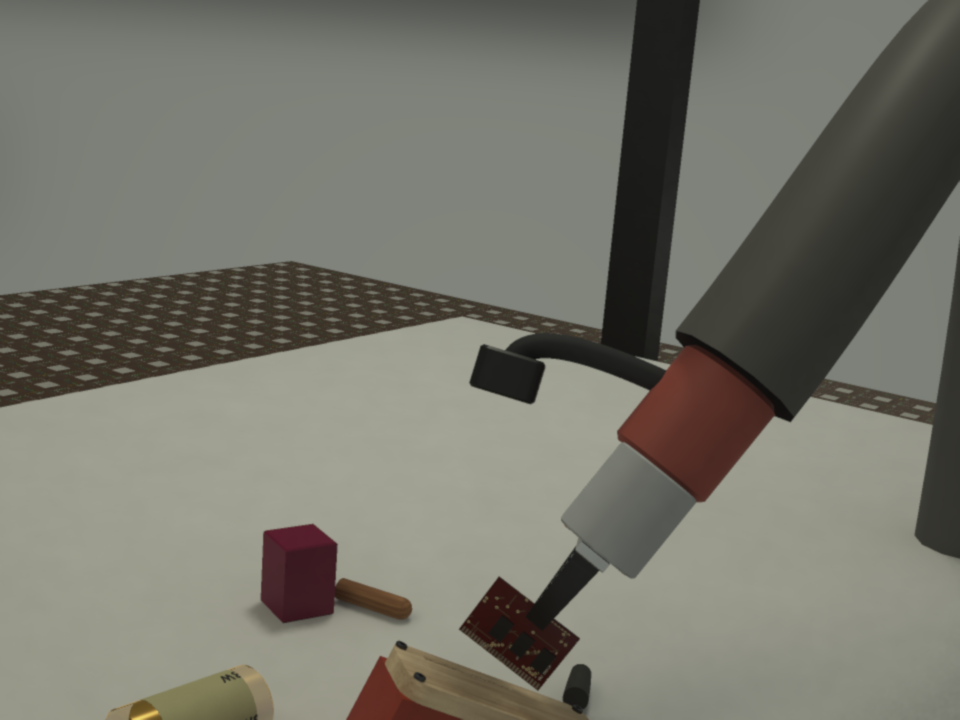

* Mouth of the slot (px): [468, 673]
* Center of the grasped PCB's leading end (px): [498, 659]
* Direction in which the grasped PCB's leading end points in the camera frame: [-0.53, 0.77, 0.36]
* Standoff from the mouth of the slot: 9 mm
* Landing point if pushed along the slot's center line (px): [490, 674]
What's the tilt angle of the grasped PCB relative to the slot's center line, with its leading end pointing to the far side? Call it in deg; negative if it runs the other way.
16
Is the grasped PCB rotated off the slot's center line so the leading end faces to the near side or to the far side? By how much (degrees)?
Far side, 16°
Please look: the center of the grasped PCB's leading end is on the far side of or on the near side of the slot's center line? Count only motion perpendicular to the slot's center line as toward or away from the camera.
Far side
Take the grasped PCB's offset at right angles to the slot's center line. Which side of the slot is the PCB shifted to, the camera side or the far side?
The far side, 18 mm.
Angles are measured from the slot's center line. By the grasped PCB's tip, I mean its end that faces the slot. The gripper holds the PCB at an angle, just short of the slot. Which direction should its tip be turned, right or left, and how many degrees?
Right, 8 degrees
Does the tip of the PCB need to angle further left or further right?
Further right
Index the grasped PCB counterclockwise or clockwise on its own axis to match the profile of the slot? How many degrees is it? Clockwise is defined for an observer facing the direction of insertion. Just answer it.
Counterclockwise, 31°
